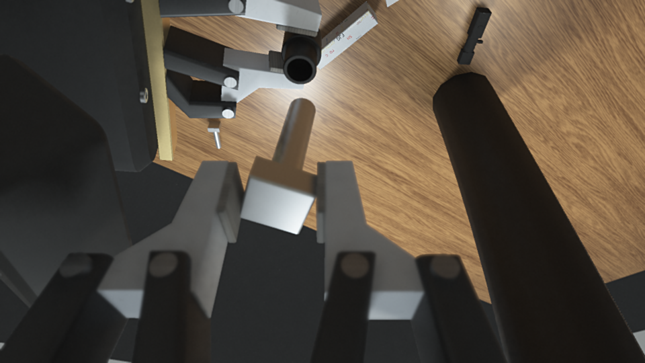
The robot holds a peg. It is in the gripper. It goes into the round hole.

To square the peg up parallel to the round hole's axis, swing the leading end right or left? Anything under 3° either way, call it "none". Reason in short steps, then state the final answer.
Leading end at (302, 109)
30 mm back along its center line: (283, 177)
If it were straight, that would be at (296, 182)
The difference has a component of 13.6 px left
At about 4.05 px/mm, that's 13.6 / 4.05 = 3.4 mm
Its rear end leans asin(3.4 / 30) = 7° that way, so its leading end points right
=> left

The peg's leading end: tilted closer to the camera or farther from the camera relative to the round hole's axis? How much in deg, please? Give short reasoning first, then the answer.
If it were straight, the peg would be seen about 37° from end-on
It's seen about 35° from end-on
Its rear end leans 37 - 35 = 2° closer to the camera, so its leading end points farther from the camera
=> farther, 2°

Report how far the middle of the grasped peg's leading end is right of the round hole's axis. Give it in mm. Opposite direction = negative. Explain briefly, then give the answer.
Leading end at (302, 109), round hole at (299, 70)
Gap along the axis ≈ 21.4 mm
Pushed straight in, it lands at (305, 71)
Its miss has a component of 5.8 px right
Scale that way ≈ 2.9 px/mm
Offset = 5.8 / 2.9 = 2.0 mm
=> 2.0

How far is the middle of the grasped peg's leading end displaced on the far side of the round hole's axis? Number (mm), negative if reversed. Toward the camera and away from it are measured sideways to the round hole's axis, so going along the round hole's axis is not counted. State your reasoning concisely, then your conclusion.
Leading end at (302, 109), round hole at (299, 70)
Gap along the axis ≈ 21.4 mm
Pushed straight in, it lands at (305, 71)
Its miss has a component of 0.9 px farther from the camera
Scale that way ≈ 2.59 px/mm
Offset = 0.9 / 2.59 = 0.3 mm
=> 0.3
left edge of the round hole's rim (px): (286, 68)
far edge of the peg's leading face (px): (301, 120)
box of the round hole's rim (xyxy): [286, 58, 312, 81]
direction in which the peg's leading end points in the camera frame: [0.11, -0.70, 0.71]
